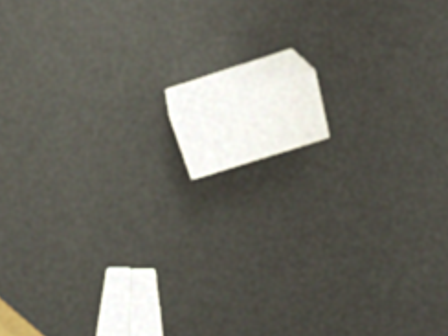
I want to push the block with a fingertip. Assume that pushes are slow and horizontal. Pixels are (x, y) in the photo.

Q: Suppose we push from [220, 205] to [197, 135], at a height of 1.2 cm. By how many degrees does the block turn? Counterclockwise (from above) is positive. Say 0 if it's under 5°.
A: -24
